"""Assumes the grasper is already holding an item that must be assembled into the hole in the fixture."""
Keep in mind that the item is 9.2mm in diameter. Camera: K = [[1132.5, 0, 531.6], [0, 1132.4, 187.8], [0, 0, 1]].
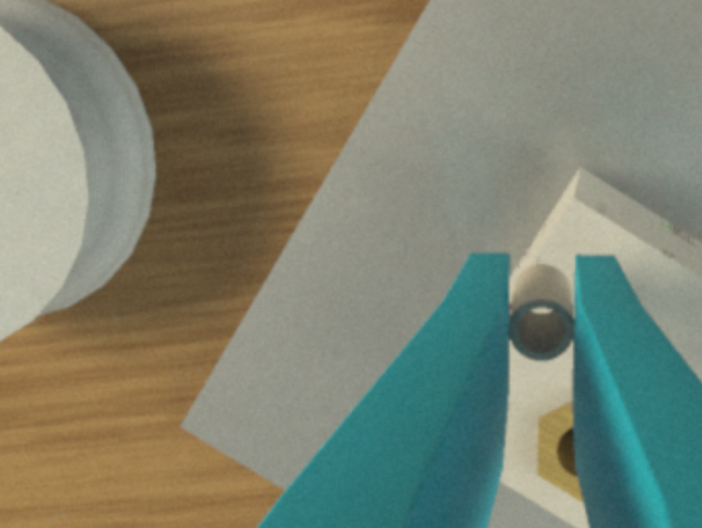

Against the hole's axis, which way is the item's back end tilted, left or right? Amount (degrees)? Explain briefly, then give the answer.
Tip at [542, 292]
10 mm back along its center line: [541, 313]
If it were straight, that would be at [537, 311]
The difference has a component of 4.6 px right
At about 6.85 px/mm, that's 4.6 / 6.85 = 0.7 mm
Its back end leans asin(0.7 / 10) = 4° that way, so its tip points left
Answer: 4 degrees right
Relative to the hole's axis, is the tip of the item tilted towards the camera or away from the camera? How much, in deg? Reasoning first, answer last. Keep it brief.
If it were straight, the item would be seen about 16° from end-on
It's seen about 17° from end-on
Its back end leans 17 - 16 = 1° away from the camera, so its tip points towards the camera
Answer: 1 degree towards
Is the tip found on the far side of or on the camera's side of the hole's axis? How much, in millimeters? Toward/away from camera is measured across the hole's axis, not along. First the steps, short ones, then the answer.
Tip at [542, 292], hole at [585, 451]
Gap along the axis ≈ 7.0 mm
Pushed straight in, it lands at [545, 280]
Its miss has a component of 162.8 px towards the camera
Scale that way ≈ 5.86 px/mm
Offset = 162.8 / 5.86 = 27.8 mm
Answer: 27.8 mm to the camera's side
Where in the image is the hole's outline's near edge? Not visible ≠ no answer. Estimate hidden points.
[589, 424]
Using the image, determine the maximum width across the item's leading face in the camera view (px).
59
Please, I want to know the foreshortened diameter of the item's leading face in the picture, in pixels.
56
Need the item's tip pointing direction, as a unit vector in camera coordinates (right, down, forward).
[0.01, -0.21, 0.98]
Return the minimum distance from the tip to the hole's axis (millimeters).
29.7
